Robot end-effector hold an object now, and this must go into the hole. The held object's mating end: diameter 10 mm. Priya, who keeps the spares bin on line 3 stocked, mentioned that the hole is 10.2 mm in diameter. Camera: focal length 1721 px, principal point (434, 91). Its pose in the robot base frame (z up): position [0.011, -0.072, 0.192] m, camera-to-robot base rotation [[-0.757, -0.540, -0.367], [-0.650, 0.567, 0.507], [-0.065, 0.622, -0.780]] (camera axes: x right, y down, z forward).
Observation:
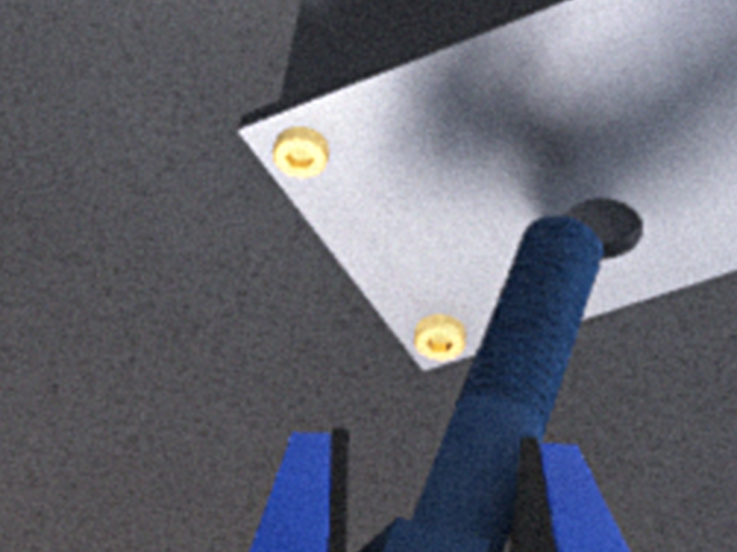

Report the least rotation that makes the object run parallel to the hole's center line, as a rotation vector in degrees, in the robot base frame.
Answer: [8, -11, 0]

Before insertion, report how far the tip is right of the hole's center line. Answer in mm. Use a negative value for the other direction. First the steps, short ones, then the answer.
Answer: Tip at (563, 245), hole at (601, 229)
Gap along the axis ≈ 6.8 mm
Pushed straight in, it lands at (563, 206)
Its miss has a component of 37.8 px left
Scale that way ≈ 8.29 px/mm
Offset = 37.8 / 8.29 = 4.6 mm
So: -4.6

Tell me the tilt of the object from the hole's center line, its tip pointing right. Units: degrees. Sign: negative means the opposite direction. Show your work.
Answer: Tip at (563, 245)
30 mm back along its center line: (494, 432)
If it were straight, that would be at (561, 445)
The difference has a component of 66.3 px left
At about 9.62 px/mm, that's 66.3 / 9.62 = 6.9 mm
Its tail end leans asin(6.9 / 30) = 13° that way, so its tip points right
So: 13

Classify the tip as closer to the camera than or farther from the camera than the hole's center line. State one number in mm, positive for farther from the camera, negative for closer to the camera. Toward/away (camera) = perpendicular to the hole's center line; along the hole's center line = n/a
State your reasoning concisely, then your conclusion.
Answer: Tip at (563, 245), hole at (601, 229)
Gap along the axis ≈ 6.8 mm
Pushed straight in, it lands at (563, 206)
Its miss has a component of 23.2 px closer to the camera
Scale that way ≈ 6.09 px/mm
Offset = 23.2 / 6.09 = 3.8 mm
So: -3.8

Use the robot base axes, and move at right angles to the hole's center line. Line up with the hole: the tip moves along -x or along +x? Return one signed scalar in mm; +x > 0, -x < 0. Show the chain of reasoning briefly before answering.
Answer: Move right ≈ 4.6 mm, along [-0.72, -0.69, 0.00]
Move farther from the camera ≈ 3.8 mm, along [-0.69, 0.72, 0.00]
x: 4.6 × -0.72 + 3.8 × -0.69 = -5.9 mm
So: -5.9

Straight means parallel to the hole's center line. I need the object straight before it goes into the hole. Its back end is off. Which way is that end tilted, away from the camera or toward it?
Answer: Toward the camera.

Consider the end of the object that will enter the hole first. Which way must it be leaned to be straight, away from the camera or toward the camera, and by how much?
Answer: Toward the camera, 2°

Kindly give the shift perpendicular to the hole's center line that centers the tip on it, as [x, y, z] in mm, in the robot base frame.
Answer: [-5.9, -0.4, 0.0]
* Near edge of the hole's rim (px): (601, 198)
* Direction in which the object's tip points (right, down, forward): [0.29, -0.58, 0.76]
